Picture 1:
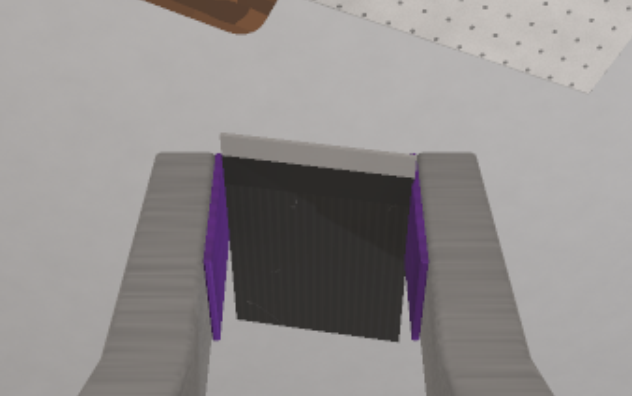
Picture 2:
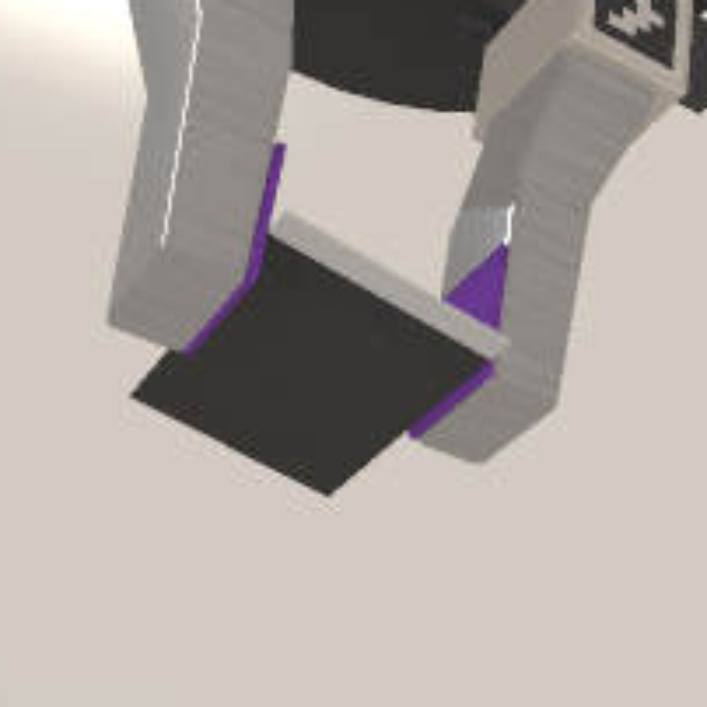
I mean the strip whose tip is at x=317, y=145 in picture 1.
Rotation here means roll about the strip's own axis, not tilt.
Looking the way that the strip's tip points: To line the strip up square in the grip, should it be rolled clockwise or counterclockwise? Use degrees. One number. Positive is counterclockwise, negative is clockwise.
-9

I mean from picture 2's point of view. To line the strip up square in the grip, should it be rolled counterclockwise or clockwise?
counterclockwise

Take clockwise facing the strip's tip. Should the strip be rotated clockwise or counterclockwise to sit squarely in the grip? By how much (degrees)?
9 degrees counterclockwise

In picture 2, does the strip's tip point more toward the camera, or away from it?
toward

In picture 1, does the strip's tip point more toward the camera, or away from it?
toward

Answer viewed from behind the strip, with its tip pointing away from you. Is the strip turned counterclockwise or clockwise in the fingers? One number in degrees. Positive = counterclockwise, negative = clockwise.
9
